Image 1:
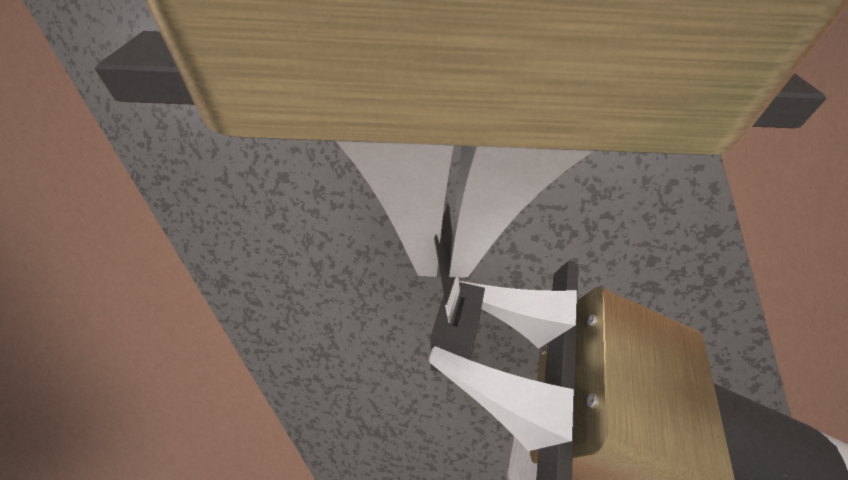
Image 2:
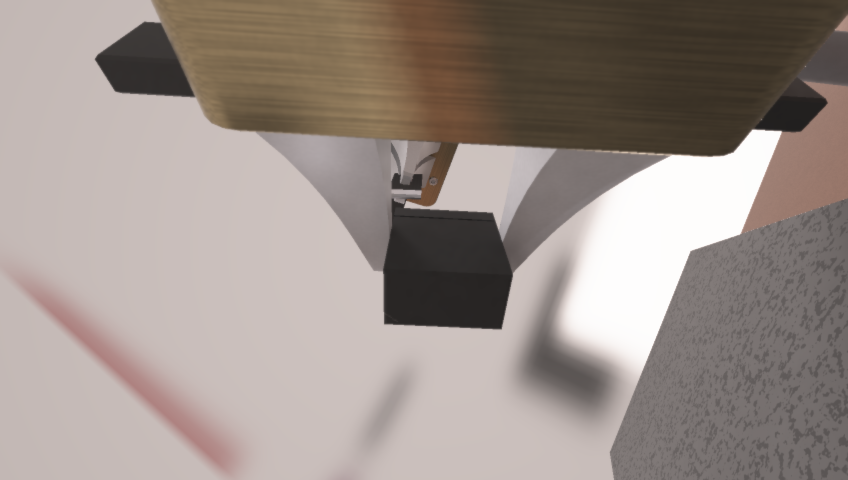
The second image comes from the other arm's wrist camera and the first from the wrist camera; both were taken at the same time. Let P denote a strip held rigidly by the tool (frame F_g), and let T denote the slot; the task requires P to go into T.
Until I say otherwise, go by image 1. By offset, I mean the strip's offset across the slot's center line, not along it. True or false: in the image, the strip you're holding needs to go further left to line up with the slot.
False

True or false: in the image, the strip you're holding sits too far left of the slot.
True

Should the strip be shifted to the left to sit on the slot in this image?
No

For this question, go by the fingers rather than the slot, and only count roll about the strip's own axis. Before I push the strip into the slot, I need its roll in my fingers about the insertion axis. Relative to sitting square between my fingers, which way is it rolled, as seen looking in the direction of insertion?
Clockwise

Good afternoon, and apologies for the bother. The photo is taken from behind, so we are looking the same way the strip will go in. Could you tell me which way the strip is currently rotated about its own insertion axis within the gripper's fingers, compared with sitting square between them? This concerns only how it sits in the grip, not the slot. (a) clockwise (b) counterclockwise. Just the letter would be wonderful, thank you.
a

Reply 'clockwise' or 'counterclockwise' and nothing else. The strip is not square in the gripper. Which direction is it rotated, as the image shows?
clockwise

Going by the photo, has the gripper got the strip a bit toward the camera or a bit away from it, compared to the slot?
A bit toward the camera, 13.2 mm.

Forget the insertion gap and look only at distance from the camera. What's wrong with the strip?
Too close to the camera.

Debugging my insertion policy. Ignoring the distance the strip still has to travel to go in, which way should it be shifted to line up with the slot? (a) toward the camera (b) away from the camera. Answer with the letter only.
b

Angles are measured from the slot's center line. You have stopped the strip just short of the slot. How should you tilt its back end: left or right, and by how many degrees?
Right, 7.0°
